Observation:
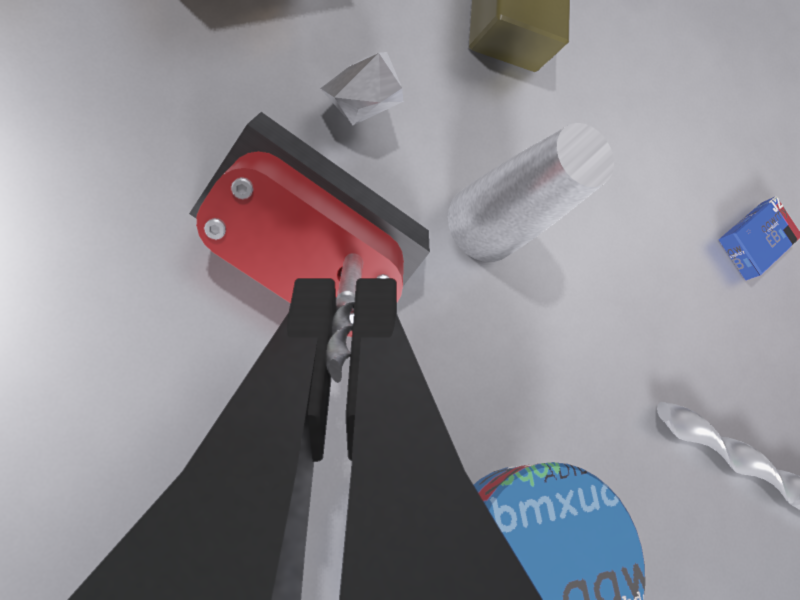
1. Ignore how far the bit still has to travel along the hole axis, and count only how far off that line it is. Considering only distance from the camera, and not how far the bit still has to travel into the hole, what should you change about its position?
Move it farther from the camera
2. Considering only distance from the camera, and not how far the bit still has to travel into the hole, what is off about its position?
It is too close to the camera
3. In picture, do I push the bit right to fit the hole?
No
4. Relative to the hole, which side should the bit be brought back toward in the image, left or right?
Left
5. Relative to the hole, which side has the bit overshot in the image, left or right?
Right
